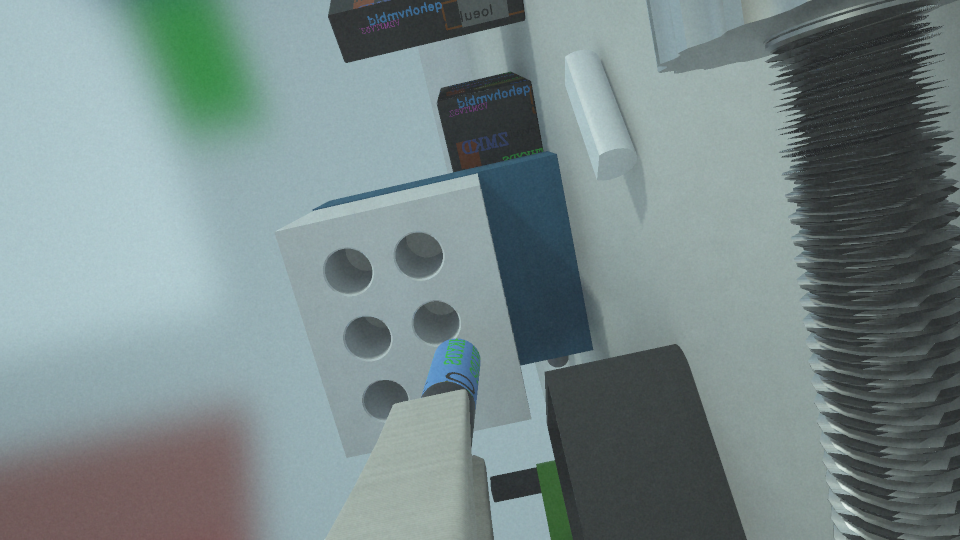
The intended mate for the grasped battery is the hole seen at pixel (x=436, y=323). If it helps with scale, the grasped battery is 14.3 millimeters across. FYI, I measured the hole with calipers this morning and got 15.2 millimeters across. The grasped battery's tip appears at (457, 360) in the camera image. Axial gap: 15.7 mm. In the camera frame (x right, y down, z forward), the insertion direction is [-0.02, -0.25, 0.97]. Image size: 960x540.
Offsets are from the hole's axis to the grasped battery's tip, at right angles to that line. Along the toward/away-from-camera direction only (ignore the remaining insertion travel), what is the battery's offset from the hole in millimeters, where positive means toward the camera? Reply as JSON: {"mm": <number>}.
{"mm": -5}

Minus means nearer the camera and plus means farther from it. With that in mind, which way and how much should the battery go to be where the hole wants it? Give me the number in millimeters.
-5 mm

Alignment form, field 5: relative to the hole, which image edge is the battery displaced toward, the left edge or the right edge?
Right edge

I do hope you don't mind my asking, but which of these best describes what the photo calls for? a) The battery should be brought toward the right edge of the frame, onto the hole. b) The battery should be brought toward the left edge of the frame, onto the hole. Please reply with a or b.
b

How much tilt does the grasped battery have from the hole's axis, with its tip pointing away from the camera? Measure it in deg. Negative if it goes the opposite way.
-1
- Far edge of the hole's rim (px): (434, 345)
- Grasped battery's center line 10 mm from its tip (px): (454, 374)
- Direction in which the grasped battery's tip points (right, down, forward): [0.04, -0.25, 0.97]
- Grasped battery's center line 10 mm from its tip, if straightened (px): (456, 374)
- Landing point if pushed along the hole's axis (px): (458, 340)
